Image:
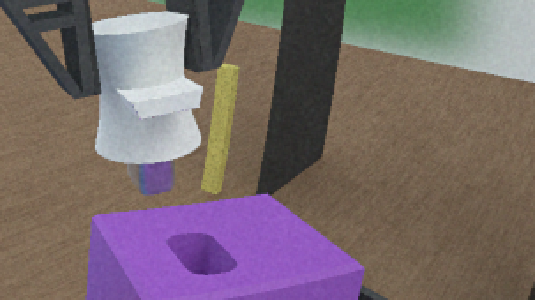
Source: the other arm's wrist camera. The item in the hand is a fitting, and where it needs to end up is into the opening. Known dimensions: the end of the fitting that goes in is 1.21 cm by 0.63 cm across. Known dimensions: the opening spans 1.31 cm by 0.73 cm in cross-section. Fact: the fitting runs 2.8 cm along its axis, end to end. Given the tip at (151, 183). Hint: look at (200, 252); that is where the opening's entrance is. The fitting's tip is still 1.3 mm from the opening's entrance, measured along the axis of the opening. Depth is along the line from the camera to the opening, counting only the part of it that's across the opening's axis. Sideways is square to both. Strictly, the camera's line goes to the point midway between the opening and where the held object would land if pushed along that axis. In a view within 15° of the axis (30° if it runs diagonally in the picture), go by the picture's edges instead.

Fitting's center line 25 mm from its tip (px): (135, 38)
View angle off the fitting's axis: 70 deg
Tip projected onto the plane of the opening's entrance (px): (151, 190)
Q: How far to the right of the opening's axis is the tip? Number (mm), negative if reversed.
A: -8.4
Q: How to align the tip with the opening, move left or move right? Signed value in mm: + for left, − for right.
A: -8.4
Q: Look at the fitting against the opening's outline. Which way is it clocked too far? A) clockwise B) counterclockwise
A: A
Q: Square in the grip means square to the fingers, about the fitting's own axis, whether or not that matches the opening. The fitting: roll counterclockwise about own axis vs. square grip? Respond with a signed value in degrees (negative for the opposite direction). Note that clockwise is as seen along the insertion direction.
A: -4
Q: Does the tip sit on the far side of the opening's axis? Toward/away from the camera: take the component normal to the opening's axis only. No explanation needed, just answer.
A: Yes
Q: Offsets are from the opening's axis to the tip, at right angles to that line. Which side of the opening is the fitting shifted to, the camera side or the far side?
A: The far side, 23.2 mm.
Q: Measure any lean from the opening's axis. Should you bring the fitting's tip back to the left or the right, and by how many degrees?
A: The left, 9°
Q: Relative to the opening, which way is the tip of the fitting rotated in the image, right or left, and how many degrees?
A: Right, 9 degrees
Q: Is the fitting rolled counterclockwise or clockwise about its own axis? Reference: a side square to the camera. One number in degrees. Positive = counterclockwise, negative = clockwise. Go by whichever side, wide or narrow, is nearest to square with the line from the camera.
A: 13
